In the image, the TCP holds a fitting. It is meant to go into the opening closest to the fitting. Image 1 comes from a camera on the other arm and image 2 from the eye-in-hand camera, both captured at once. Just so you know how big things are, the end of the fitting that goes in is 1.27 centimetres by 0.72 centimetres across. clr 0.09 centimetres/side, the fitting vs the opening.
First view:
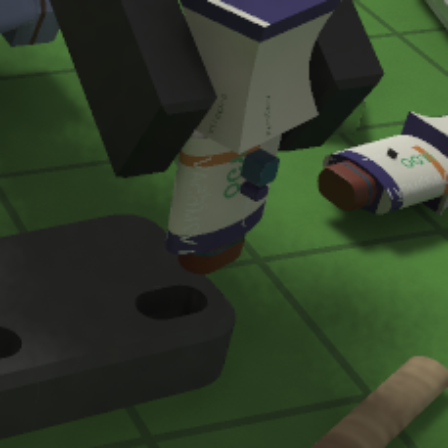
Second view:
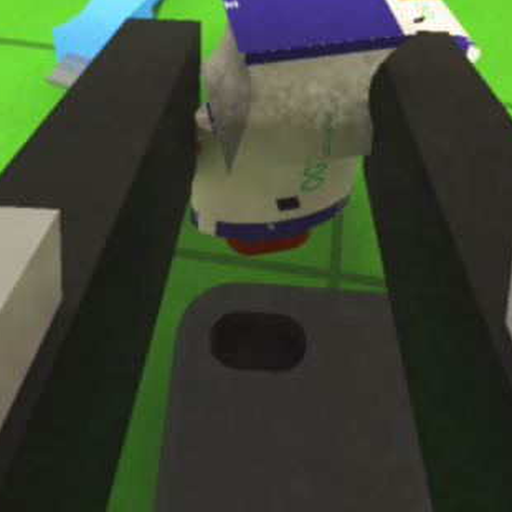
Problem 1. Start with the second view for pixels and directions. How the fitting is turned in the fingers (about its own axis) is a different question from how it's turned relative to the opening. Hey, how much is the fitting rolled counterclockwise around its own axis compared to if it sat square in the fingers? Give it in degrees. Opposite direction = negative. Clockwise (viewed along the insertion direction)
17

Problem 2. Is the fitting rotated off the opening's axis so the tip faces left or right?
Left

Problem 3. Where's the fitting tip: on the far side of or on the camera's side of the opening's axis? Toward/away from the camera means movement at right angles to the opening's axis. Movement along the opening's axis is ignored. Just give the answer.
Far side

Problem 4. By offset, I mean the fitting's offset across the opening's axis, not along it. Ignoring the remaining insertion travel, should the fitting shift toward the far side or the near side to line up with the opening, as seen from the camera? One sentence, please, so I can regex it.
It should shift toward the near side.

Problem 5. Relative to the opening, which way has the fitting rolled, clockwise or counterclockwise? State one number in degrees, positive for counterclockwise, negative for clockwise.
17

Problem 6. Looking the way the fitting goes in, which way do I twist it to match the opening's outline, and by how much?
Clockwise, 17°

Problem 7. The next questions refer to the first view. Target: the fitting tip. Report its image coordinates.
(209, 256)

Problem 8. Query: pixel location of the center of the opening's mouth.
(171, 302)

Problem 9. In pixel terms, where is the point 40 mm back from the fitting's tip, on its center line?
(253, 28)

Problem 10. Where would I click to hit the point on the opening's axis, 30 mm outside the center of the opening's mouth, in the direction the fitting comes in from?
(201, 157)

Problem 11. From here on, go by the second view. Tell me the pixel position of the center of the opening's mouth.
(258, 340)

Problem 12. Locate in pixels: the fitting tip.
(267, 231)

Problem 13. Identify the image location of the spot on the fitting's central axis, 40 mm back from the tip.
(299, 28)

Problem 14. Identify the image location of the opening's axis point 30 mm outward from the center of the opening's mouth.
(268, 225)

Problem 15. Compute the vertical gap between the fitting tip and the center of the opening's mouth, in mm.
15.6 mm

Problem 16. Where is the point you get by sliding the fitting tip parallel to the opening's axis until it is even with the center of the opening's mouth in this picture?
(262, 288)

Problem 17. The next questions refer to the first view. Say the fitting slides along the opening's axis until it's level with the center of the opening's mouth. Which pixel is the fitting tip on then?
(192, 328)
